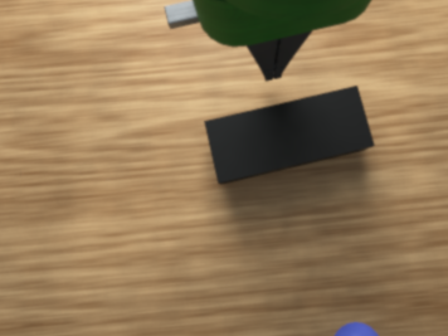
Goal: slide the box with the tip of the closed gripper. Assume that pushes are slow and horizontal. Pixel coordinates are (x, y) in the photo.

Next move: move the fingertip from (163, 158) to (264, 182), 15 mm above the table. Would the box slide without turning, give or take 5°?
No.

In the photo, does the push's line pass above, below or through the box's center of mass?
Below it

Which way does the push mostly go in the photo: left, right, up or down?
right
